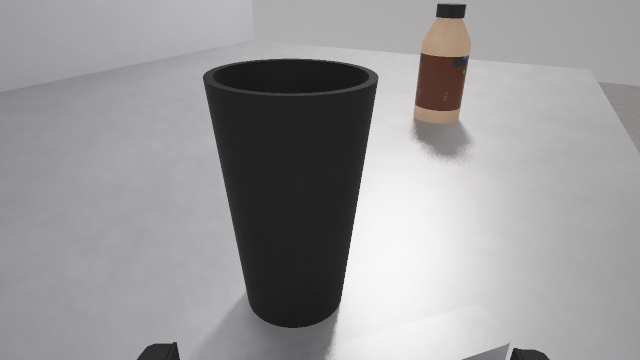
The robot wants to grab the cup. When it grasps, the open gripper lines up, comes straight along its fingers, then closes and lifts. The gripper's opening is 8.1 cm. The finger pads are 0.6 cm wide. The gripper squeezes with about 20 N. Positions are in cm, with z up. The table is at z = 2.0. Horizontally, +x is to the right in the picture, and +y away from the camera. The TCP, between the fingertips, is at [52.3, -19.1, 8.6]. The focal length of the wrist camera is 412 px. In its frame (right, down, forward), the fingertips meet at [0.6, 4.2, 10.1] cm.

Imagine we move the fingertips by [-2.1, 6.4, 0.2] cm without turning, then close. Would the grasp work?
No.

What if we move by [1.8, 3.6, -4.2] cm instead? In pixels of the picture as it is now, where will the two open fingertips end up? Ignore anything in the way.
[274, 353] and [494, 357]

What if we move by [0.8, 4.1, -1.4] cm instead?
[242, 285] and [474, 289]

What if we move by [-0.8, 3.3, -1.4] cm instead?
[189, 298] and [434, 302]

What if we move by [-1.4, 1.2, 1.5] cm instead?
[129, 271] and [448, 276]
